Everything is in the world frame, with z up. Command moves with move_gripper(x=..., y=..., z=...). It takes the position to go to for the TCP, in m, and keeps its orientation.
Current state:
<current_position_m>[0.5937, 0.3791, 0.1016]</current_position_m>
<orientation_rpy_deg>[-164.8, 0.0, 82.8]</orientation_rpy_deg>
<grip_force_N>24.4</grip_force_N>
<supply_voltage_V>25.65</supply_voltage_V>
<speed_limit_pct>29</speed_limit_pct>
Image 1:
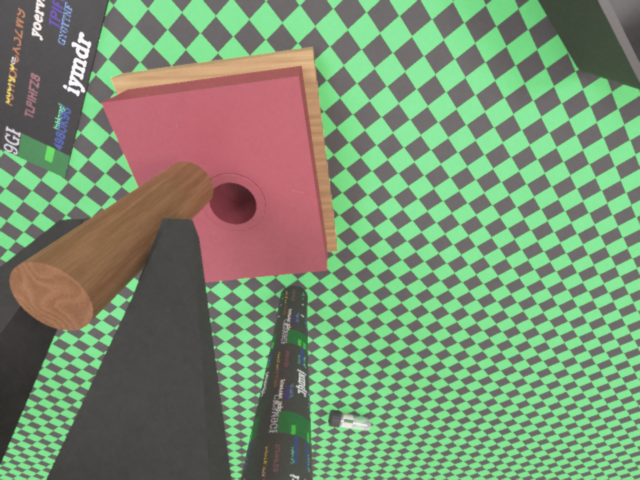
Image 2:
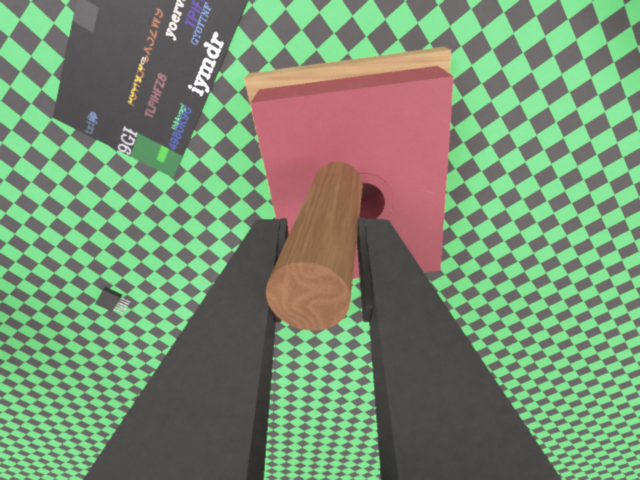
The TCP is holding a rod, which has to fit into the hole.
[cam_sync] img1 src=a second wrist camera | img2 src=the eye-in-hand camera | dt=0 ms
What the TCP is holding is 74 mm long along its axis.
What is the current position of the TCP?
[0.5937, 0.3791, 0.1016]
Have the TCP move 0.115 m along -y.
move_gripper(x=0.5937, y=0.2641, z=0.1016)
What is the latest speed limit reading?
29%
